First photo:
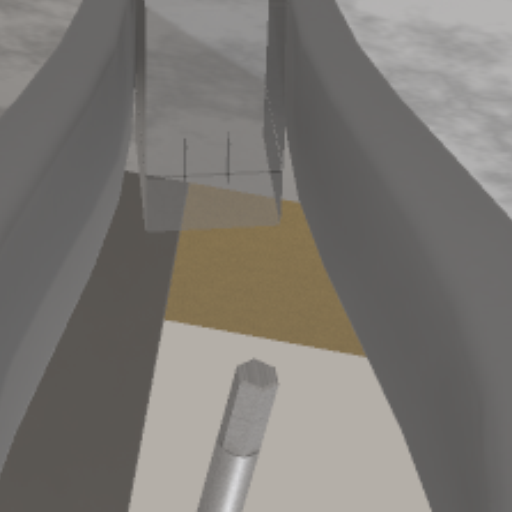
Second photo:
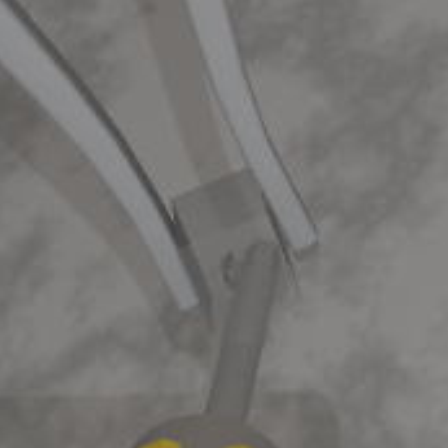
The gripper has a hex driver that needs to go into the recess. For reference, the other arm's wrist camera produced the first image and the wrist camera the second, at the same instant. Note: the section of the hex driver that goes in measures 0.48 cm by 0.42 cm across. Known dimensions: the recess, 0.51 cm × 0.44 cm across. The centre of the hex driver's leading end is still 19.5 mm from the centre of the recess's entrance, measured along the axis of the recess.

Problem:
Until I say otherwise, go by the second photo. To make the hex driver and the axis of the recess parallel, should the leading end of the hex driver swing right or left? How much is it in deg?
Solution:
Left, 10 deg
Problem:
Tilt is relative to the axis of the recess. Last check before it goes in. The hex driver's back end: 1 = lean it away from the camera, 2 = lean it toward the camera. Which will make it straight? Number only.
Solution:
2
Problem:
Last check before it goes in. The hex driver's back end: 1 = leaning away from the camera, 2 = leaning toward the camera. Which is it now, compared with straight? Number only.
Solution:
1
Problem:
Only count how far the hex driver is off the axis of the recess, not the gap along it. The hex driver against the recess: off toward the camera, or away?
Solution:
toward the camera
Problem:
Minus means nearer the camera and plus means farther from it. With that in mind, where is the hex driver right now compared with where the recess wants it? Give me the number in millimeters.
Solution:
-8.7 mm
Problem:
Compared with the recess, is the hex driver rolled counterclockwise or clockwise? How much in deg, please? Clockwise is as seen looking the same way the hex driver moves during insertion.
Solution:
Clockwise, 2 deg
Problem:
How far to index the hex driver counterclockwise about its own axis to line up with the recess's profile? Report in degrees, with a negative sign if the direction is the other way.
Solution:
2
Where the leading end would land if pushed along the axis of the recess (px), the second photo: [253, 212]
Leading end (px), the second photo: [264, 253]
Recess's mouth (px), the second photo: [240, 276]
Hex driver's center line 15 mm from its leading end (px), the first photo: [230, 472]
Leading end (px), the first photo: [258, 373]
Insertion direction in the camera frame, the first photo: [0.02, -0.83, -0.55]
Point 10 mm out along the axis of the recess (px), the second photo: [245, 298]
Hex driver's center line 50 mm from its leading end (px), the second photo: [226, 413]
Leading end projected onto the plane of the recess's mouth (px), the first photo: [264, 232]
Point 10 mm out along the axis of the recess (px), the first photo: [204, 256]
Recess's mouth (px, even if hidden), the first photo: [206, 182]
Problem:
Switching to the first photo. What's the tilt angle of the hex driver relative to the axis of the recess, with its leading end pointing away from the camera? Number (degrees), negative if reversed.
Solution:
1
